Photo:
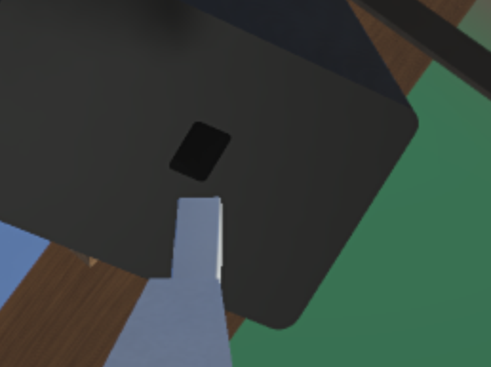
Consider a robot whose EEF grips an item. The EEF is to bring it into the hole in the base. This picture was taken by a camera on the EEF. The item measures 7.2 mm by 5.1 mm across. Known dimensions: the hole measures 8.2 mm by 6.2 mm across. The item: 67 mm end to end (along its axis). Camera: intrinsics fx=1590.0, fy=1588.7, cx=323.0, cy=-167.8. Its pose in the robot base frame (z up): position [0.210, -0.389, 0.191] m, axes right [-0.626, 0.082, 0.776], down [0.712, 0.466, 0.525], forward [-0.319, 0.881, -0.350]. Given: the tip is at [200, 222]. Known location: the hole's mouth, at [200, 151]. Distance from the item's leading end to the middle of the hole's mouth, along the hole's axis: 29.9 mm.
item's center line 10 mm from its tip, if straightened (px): [213, 267]
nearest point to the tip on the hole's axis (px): [237, 268]
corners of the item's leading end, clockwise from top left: [178, 196], [221, 196], [222, 247], [179, 248]
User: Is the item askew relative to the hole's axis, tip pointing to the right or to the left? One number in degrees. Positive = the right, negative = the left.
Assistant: 10.9
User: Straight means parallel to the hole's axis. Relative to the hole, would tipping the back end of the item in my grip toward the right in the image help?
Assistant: Yes
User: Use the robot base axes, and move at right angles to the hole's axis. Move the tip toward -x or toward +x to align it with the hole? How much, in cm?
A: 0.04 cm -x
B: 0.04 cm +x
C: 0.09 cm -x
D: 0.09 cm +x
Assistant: D
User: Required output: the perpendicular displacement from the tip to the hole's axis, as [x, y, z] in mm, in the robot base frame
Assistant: [0.9, 6.0, 5.6]
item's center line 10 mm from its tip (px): [197, 269]
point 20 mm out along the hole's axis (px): [223, 226]
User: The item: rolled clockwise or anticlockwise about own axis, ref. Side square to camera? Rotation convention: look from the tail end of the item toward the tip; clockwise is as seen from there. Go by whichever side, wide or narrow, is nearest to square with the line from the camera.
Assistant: anticlockwise
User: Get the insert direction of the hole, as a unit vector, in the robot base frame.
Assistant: [-0.36, 0.66, -0.65]
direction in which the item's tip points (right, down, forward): [-0.03, -0.31, 0.95]
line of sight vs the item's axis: 32.1°
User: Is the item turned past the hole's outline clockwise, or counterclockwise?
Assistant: counterclockwise
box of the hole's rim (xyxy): [166, 119, 233, 183]
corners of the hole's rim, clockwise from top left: [195, 119], [233, 135], [204, 183], [166, 167]
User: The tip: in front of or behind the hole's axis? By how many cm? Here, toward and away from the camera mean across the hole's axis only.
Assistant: in front, 0.79 cm
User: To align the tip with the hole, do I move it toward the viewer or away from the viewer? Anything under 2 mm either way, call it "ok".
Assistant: away
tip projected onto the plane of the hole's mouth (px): [167, 110]
